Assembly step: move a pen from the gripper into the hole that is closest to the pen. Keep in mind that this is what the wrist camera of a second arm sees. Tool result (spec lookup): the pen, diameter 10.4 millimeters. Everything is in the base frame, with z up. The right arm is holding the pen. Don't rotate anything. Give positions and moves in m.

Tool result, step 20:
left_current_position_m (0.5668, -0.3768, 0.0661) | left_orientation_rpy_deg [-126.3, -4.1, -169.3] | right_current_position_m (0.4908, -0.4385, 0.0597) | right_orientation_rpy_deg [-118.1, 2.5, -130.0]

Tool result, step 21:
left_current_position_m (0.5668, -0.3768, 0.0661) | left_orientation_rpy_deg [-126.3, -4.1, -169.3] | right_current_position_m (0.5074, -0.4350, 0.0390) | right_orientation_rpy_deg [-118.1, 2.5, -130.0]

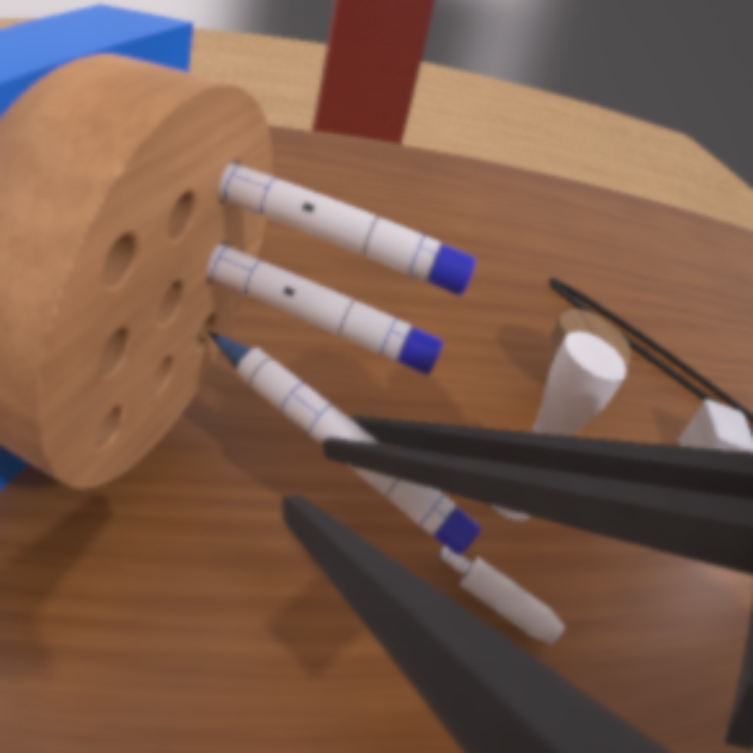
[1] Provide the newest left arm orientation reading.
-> [-126.3, -4.1, -169.3]

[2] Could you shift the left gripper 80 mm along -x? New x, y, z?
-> (0.4868, -0.3768, 0.0661)

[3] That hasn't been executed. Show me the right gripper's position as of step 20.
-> (0.4908, -0.4385, 0.0597)

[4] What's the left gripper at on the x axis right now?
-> 0.5668
